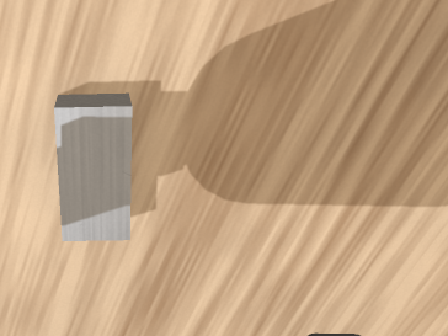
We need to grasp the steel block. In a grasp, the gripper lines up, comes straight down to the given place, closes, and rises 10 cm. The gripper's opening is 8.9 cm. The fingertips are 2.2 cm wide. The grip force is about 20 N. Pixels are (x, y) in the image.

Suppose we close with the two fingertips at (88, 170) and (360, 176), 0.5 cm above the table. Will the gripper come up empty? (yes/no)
yes
